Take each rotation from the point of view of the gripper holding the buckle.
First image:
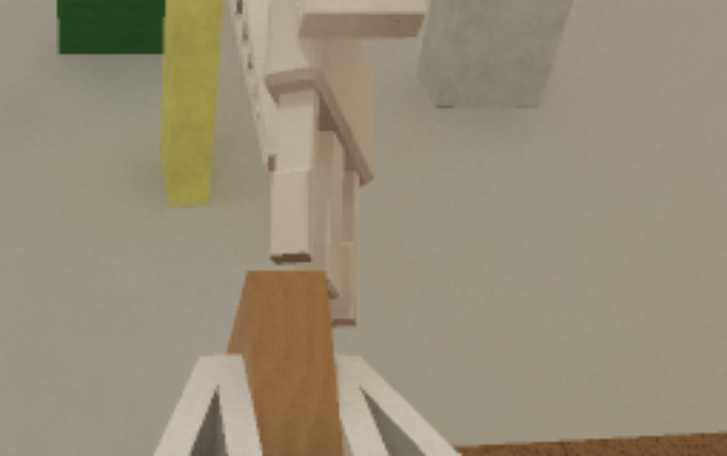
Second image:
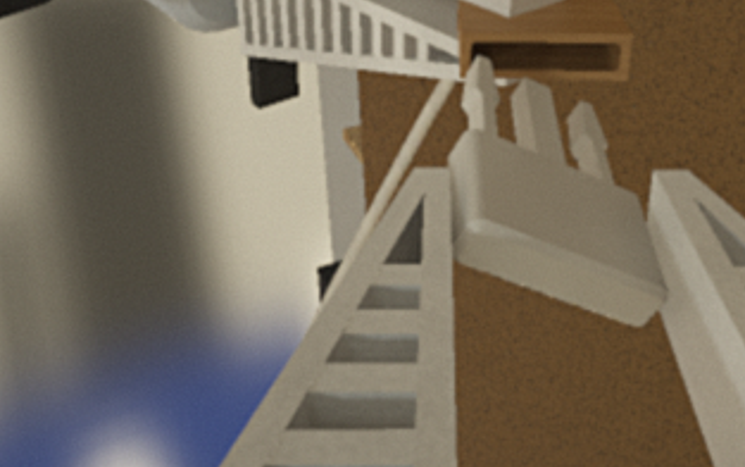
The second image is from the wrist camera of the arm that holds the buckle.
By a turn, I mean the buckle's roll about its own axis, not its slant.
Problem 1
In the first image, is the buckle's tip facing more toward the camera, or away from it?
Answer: Toward
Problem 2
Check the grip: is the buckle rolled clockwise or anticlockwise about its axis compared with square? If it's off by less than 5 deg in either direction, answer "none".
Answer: Clockwise
